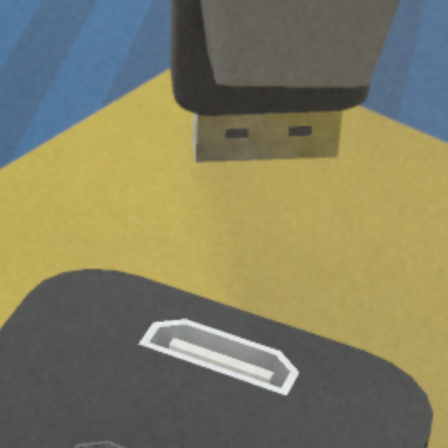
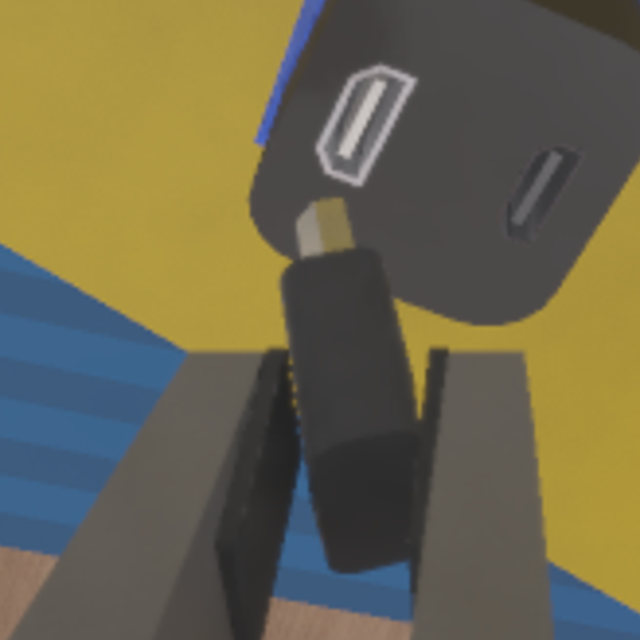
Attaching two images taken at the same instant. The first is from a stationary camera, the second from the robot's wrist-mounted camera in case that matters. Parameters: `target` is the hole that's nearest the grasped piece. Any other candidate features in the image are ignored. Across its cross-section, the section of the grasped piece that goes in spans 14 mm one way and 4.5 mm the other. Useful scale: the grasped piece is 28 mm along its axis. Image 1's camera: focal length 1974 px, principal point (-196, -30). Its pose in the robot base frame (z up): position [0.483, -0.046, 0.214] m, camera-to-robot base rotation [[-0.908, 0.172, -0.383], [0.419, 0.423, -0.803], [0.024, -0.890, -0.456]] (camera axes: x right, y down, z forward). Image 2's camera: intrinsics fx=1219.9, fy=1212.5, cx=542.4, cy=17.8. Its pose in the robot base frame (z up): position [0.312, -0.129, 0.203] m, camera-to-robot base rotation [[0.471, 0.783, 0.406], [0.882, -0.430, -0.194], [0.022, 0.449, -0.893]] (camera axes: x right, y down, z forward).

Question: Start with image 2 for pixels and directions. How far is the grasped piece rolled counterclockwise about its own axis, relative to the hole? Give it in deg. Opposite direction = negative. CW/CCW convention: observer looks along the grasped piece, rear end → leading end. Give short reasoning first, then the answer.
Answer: Across its leading end, its midline runs from (300, 258) to (347, 249)
Matched to the hole, that would run from (301, 250) to (345, 257)
So it's rolled about 27° counterclockwise
Answer: 27
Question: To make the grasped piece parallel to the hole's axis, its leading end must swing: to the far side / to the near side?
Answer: Far side
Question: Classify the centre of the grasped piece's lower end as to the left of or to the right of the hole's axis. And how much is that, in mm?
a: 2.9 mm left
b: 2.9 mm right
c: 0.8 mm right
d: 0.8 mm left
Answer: d
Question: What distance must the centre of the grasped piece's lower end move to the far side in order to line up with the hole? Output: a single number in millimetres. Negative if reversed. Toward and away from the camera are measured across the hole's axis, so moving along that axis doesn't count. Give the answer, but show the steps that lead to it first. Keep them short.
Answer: Image 2: leading end at (324, 254), hole at (360, 123)
Image 1: leading end at (263, 145), hole at (222, 352)
Let g be the gap along the axis, d the offset away from image 2's camera, and s the offset to the right in image 2
s ≈ -0.8 mm
In image 2 it looks 13.0 mm out along the axis: 0.53 g + 0.85 d = 13.0
In image 1 it looks 21.1 mm out along the axis: 0.8 g + 0.02 d - 0.6 s = 21.1
Solving: g = 25.8 mm, d = -0.8 mm
Answer: 0.8
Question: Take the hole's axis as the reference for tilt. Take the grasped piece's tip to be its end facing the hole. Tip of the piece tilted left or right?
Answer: Left
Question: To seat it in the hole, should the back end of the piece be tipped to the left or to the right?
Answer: left
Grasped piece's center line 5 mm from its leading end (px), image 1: (265, 110)
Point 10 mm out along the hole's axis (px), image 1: (233, 275)
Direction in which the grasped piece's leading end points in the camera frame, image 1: [0.10, 0.74, 0.66]
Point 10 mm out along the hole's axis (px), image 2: (350, 171)
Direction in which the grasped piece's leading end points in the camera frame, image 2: [-0.28, -0.53, 0.80]
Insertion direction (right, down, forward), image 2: [-0.02, -0.45, 0.89]
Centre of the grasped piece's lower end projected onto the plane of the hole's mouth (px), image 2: (355, 114)
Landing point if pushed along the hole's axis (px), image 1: (231, 349)
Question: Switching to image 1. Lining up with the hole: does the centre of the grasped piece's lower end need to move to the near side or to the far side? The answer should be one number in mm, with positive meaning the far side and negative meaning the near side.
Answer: -0.8
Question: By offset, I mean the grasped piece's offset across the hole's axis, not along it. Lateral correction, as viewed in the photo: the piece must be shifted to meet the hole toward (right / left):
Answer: Left
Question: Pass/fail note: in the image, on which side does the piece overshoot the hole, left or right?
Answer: Right
